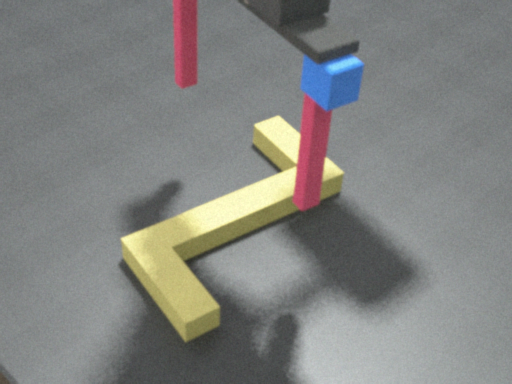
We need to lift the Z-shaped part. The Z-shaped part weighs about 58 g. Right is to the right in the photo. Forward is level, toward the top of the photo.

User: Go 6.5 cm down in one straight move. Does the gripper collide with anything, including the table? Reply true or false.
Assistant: true
